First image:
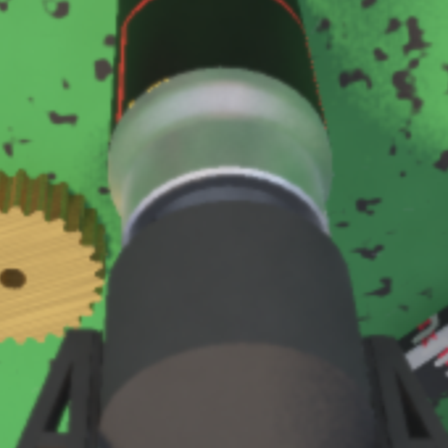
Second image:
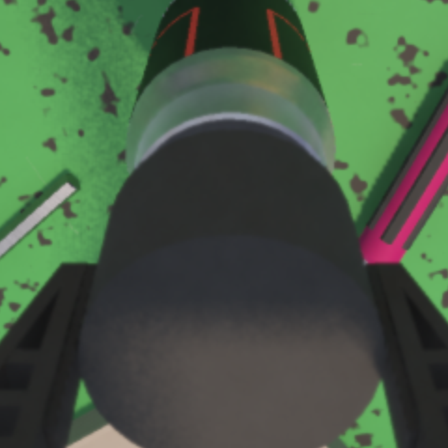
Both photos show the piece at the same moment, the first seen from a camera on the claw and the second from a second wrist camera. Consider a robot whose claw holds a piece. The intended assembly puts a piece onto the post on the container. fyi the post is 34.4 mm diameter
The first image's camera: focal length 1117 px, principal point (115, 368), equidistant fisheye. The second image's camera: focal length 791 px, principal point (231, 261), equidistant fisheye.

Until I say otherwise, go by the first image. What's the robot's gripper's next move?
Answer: It's lined up and straight, so push it straight on.
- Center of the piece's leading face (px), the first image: (229, 296)
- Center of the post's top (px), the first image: (226, 256)
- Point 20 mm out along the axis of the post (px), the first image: (232, 343)
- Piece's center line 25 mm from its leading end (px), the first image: (236, 417)
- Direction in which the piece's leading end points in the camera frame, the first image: [0.03, -0.72, 0.69]
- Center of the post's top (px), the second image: (230, 211)
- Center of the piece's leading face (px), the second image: (230, 242)
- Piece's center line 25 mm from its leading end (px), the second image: (231, 344)
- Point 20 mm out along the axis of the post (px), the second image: (230, 279)
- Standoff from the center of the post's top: 9.8 mm
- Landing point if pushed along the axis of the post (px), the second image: (230, 211)
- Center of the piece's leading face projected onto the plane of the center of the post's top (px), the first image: (226, 255)
